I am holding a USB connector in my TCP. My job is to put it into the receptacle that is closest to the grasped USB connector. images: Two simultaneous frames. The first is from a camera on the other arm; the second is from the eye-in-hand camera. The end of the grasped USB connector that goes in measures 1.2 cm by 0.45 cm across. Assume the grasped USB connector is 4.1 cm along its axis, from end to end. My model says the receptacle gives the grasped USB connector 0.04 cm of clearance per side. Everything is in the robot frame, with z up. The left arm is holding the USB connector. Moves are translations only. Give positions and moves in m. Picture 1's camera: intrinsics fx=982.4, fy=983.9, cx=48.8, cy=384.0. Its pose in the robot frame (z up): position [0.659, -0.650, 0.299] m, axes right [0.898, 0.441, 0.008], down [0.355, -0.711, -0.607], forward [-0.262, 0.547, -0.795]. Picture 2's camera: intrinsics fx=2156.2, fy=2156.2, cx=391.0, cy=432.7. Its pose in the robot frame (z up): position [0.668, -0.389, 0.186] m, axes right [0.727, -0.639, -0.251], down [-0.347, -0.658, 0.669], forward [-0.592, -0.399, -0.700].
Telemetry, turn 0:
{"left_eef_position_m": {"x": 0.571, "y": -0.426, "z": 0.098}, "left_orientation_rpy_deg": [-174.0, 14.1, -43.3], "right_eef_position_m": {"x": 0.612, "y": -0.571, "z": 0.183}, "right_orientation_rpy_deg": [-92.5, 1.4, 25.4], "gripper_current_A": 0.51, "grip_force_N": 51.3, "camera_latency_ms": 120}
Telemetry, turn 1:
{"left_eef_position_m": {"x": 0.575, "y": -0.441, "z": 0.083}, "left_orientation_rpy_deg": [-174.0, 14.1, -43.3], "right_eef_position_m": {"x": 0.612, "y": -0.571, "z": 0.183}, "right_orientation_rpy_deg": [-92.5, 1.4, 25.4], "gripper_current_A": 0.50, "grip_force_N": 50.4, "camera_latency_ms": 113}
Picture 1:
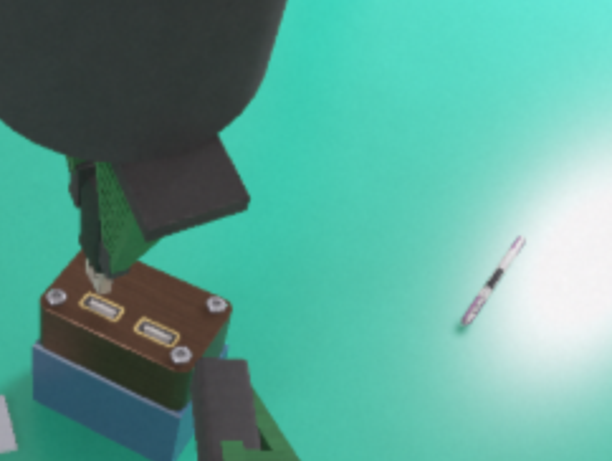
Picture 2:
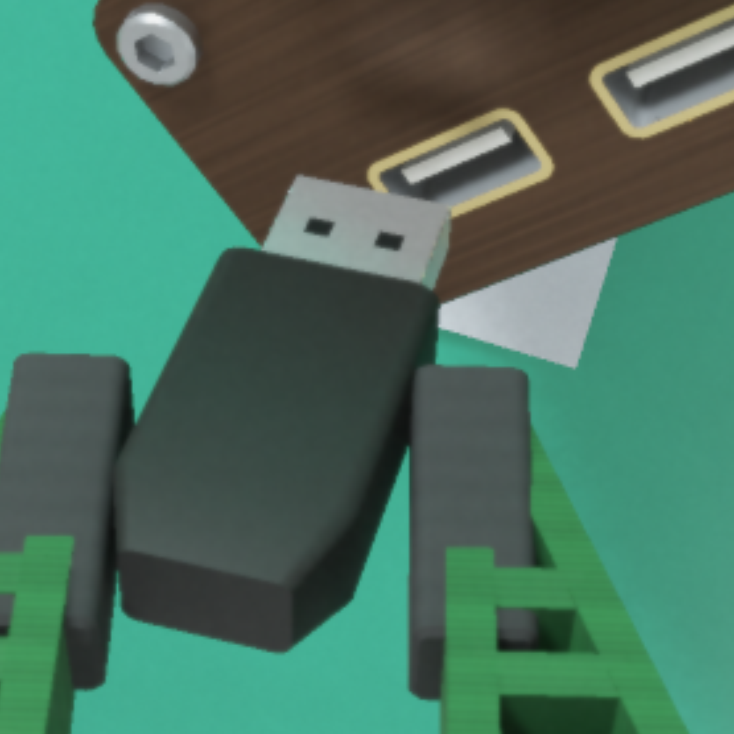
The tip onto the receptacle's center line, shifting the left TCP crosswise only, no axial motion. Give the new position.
{"x": 0.578, "y": -0.445, "z": 0.083}
